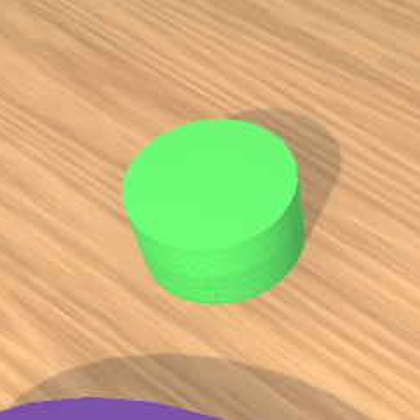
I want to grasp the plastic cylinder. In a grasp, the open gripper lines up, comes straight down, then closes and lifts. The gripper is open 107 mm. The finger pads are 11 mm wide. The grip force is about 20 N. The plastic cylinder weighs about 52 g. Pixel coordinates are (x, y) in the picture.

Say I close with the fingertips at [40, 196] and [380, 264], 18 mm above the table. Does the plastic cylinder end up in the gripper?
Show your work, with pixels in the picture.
Way in: clear.
The fingers overlap it by 9 mm from their tips.
Width at the pads: 49 mm
Once gripped, the pads press on it about 10° from head-on.
Weight: about 52 g
Center of mass: [217, 210], 11 mm horizontally from the middle of where it's gripped
The pads can hold that.
Answer: Yes
